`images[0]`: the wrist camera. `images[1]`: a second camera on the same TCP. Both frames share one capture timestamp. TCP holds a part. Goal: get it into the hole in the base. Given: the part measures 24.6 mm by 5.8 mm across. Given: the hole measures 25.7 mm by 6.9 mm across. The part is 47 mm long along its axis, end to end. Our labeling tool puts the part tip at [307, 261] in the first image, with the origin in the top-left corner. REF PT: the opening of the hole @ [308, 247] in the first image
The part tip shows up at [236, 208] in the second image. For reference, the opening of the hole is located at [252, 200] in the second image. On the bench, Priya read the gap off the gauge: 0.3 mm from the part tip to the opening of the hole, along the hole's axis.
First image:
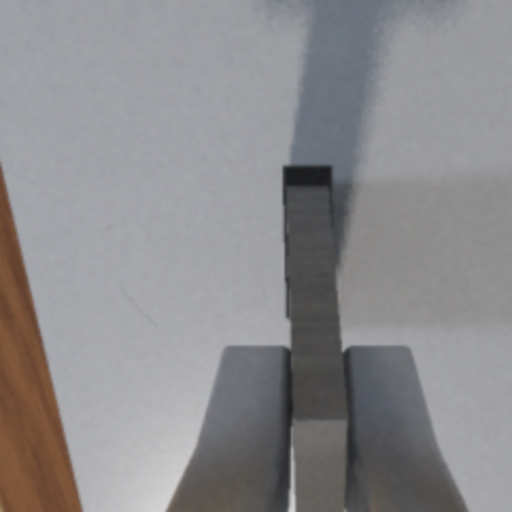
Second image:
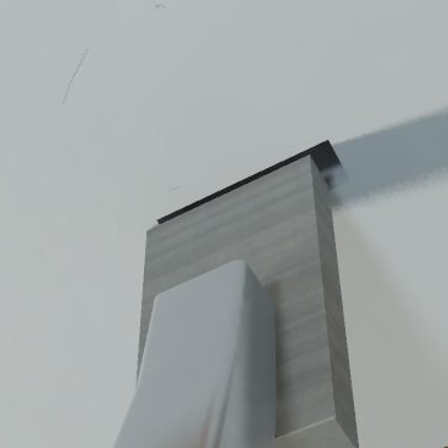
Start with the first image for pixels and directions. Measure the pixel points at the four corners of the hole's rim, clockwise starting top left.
[282, 165], [332, 165], [331, 319], [286, 319]
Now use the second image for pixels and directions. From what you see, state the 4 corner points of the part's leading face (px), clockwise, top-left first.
[146, 229], [309, 153], [329, 187], [169, 259]
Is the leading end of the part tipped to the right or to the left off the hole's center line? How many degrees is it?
1° left
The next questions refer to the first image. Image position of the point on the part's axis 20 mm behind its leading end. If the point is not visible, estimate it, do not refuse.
[312, 348]
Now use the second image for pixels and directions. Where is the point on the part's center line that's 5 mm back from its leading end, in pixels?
[237, 231]
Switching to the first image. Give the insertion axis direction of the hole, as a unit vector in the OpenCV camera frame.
[-0.01, -0.72, 0.70]
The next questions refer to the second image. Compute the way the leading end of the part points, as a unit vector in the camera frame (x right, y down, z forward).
[-0.03, -0.74, 0.67]
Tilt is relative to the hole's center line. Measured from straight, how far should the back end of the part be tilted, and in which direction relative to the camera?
2°, toward the camera
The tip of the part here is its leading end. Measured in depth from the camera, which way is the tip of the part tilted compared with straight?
Toward the camera
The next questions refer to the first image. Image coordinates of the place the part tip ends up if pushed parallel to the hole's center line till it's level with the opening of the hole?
[307, 260]
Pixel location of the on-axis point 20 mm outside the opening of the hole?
[307, 332]
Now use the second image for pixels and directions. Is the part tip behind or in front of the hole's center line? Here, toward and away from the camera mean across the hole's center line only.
behind
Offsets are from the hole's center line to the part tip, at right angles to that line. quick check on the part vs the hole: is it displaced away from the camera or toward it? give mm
away from the camera, 1.1 mm
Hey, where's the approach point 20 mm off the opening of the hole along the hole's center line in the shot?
[252, 292]
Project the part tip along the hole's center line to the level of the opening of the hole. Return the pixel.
[236, 207]
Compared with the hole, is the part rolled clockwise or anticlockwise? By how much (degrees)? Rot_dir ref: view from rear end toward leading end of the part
0°
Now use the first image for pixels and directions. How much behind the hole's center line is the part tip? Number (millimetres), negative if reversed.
2.3
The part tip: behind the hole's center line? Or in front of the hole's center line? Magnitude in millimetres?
2.3 mm behind
